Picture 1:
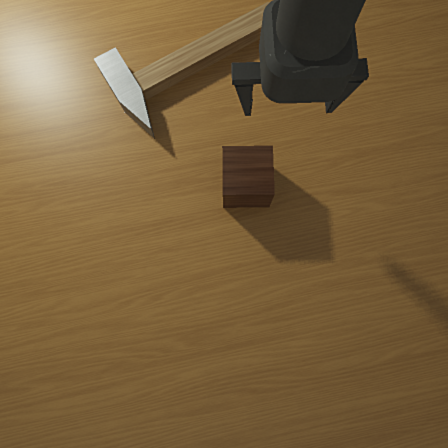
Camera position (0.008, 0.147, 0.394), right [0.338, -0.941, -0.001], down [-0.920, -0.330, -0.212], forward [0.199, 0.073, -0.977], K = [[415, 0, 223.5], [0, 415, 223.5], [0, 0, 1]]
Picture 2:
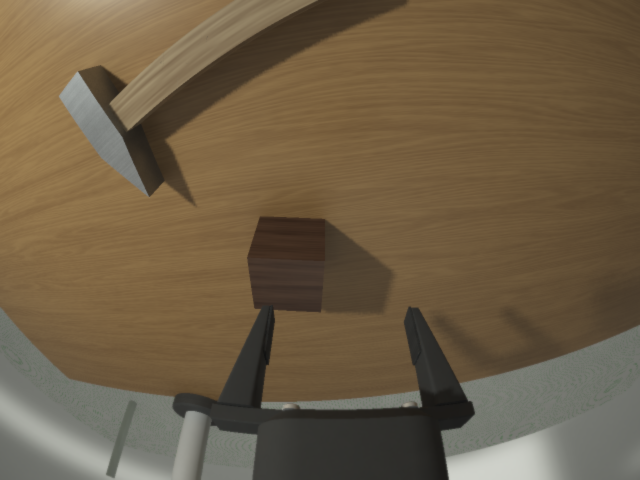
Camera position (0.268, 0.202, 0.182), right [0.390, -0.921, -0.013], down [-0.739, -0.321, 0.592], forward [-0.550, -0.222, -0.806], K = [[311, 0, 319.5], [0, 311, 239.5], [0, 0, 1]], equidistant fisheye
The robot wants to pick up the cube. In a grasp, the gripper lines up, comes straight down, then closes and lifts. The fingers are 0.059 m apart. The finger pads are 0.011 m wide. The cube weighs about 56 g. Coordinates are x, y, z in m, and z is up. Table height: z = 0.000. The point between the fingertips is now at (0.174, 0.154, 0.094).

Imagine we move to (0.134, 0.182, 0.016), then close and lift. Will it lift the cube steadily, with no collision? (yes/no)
no

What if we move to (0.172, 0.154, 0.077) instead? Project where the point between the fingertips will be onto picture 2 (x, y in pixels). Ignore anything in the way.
(336, 290)

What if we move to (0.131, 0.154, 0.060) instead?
(308, 313)
